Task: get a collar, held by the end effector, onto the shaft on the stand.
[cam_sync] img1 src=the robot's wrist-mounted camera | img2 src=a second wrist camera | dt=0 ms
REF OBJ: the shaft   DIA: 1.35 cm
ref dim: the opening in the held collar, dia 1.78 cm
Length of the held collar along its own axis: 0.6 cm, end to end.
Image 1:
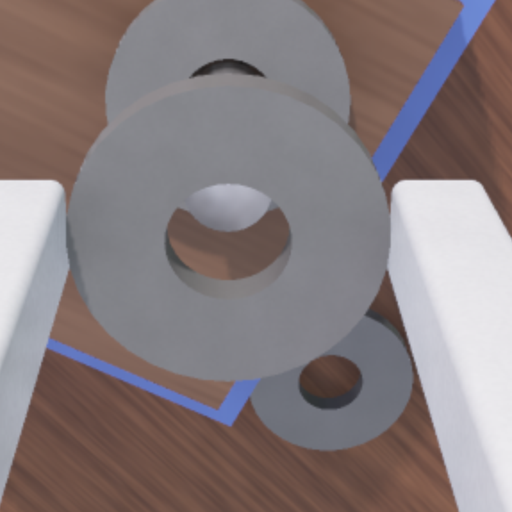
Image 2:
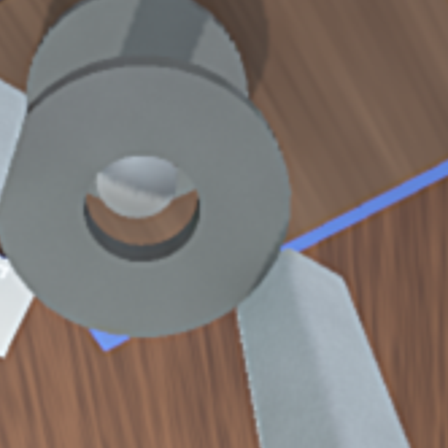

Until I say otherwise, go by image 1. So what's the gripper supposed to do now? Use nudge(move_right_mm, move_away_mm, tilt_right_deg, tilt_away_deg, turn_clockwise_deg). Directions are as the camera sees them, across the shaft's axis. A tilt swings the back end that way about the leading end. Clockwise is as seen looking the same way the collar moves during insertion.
nudge(-0.1, -1.7, 0, 0, 0)
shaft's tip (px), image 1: [227, 191]
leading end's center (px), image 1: [228, 225]
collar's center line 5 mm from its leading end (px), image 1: [228, 240]
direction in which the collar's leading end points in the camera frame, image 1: [0.00, -0.43, 0.90]
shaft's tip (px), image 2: [136, 181]
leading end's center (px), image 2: [141, 194]
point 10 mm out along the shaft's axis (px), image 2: [136, 205]
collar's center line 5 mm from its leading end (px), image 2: [142, 207]
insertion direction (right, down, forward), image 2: [0.00, -0.43, 0.90]
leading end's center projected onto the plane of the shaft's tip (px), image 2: [141, 173]
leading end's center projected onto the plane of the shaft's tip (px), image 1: [228, 201]
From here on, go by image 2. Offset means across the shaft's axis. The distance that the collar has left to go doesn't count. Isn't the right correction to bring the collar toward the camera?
No
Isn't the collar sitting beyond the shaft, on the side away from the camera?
No
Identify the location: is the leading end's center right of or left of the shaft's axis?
right
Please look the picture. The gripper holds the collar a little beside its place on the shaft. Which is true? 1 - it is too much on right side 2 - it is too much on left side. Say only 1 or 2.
1
